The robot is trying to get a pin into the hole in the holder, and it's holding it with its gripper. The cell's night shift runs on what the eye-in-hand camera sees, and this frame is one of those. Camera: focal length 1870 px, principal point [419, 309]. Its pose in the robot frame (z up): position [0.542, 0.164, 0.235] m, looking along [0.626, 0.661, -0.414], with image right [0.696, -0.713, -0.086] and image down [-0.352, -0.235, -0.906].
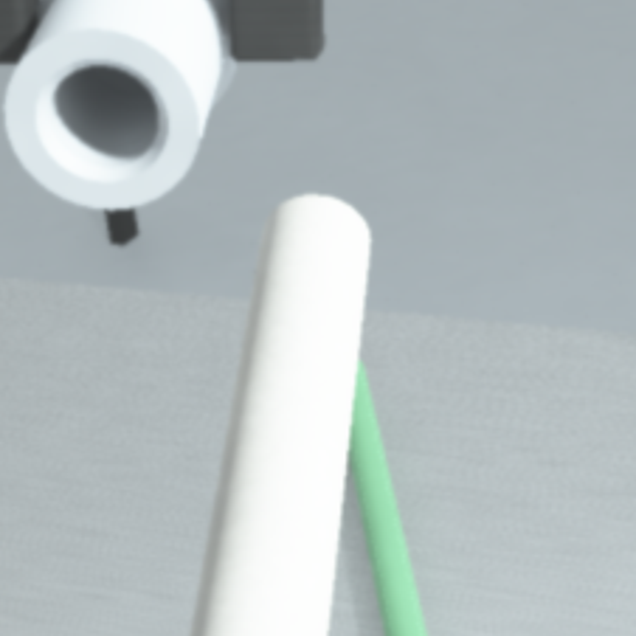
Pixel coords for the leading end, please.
[315, 238]
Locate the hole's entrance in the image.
[102, 120]
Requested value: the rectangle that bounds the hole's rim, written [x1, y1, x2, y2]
[46, 69, 158, 171]
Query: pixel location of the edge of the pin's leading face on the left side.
[263, 225]
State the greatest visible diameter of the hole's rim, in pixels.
113
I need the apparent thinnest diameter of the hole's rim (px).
100
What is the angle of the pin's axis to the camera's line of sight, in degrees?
38.6
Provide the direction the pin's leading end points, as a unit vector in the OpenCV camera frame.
[0.05, -0.65, 0.76]
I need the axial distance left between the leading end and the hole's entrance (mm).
11.3
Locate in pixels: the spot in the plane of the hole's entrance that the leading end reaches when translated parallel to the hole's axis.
[323, 185]
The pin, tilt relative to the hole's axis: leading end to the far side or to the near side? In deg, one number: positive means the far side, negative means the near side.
-11.5
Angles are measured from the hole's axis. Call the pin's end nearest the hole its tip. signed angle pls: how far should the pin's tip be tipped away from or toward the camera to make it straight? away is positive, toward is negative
+11.5°
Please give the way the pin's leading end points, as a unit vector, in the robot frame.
[0.74, 0.62, 0.27]
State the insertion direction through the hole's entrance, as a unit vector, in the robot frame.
[0.73, 0.68, 0.07]
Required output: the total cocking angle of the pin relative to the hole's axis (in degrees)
11.6
